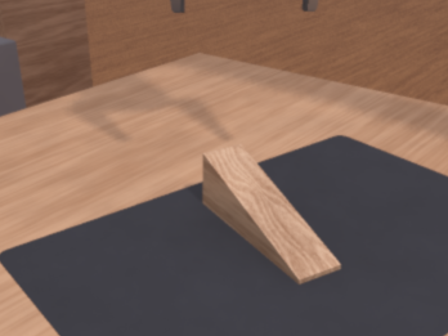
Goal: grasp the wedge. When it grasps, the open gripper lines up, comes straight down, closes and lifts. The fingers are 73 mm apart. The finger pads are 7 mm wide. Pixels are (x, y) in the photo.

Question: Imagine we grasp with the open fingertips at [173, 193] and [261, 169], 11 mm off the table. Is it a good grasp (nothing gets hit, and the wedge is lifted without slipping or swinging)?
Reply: No
